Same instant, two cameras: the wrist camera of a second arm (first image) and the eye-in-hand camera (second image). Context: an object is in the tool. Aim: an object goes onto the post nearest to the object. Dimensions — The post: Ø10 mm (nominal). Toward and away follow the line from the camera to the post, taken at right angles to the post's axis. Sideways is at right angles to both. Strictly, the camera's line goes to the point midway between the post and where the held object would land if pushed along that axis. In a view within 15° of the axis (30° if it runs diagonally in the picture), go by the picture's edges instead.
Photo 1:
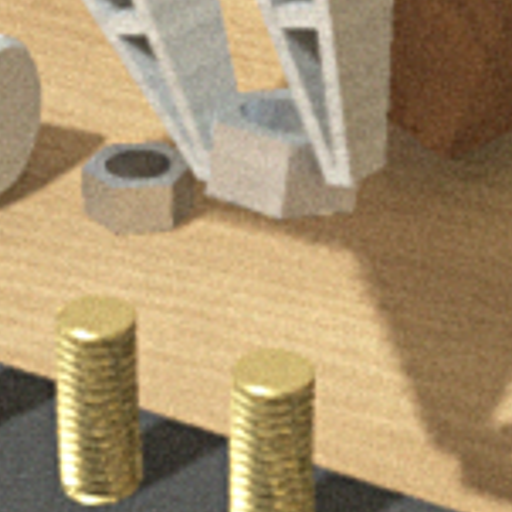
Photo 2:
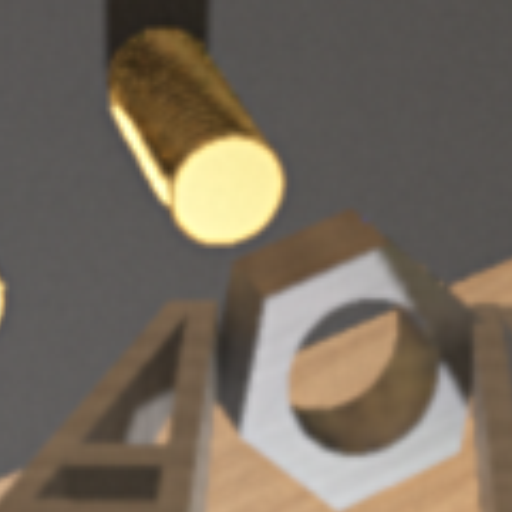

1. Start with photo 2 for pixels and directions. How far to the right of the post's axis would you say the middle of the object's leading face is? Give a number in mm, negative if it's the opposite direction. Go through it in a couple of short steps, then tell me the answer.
Leading end at [325, 333], post at [227, 190]
Gap along the axis ≈ 23.3 mm
Pushed straight on, it lands at [236, 189]
Its miss has a component of 8.1 px to the right
Scale that way ≈ 12.41 px/mm
Offset = 8.1 / 12.41 = 0.7 mm
Answer: 0.7
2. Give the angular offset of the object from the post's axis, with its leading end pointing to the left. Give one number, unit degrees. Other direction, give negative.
5
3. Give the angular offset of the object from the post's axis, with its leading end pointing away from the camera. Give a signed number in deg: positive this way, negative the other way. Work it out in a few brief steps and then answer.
Leading end at [325, 333]
10 mm back along its center line: [372, 385]
If it were straight, that would be at [371, 408]
The difference has a component of 17.1 px nearer to the camera
At about 12.41 px/mm, that's 17.1 / 12.41 = 1.4 mm
Its tail end leans asin(1.4 / 10) = 8° that way, so its leading end points further from the camera
Answer: 8
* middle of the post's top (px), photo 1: [273, 368]
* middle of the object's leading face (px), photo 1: [279, 189]
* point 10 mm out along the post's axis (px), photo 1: [273, 292]
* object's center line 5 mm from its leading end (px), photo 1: [285, 146]
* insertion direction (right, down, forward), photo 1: [-0.04, 0.90, 0.44]
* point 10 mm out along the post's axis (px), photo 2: [262, 248]
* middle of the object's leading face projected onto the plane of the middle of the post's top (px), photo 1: [277, 371]
